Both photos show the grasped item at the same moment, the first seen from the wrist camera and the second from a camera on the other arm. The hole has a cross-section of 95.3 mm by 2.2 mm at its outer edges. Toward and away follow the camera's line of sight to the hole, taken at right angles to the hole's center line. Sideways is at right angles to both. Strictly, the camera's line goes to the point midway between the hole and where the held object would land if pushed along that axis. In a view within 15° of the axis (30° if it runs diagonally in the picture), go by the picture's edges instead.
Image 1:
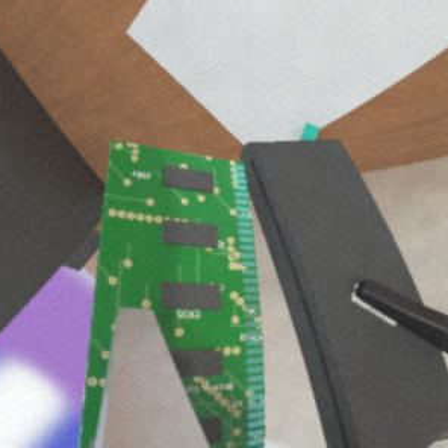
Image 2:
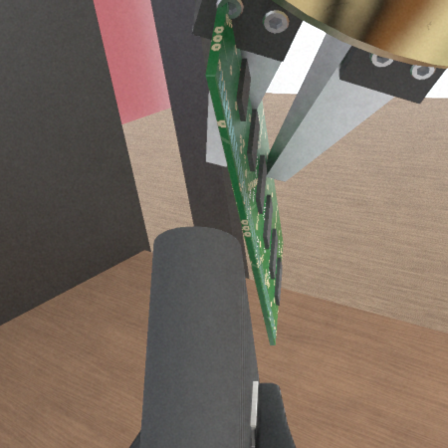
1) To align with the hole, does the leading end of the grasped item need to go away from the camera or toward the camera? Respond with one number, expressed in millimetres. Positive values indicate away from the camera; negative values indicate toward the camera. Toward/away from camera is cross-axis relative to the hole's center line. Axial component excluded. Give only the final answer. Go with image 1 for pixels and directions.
+5.3
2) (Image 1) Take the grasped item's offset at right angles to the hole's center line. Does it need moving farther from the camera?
Yes.
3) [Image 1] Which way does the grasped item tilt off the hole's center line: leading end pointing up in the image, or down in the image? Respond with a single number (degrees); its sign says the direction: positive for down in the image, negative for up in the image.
+10
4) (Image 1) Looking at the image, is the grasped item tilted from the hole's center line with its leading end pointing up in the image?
No
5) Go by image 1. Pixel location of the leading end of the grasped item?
[261, 348]
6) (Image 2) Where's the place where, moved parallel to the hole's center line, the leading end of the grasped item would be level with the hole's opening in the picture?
[250, 327]
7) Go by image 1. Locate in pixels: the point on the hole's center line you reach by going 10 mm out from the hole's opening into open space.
[272, 318]
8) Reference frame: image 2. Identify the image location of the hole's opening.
[230, 336]
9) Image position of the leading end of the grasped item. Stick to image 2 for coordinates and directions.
[250, 251]
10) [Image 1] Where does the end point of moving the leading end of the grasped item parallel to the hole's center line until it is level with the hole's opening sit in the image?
[324, 328]
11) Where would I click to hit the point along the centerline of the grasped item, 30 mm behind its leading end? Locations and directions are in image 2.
[261, 146]
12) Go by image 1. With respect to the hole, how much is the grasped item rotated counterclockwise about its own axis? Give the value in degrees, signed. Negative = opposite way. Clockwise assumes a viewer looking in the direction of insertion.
-5
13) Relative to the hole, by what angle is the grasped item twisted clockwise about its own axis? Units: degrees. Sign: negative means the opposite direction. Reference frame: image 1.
+5
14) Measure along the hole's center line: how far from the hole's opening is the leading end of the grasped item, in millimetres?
17.2 mm
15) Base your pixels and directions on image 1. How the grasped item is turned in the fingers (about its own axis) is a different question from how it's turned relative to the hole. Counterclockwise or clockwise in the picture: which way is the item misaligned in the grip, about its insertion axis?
clockwise
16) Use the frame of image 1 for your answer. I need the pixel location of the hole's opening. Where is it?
[306, 309]
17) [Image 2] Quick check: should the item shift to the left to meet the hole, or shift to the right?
It should shift to the left.
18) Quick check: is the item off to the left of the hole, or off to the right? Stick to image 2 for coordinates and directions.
It's off to the right.
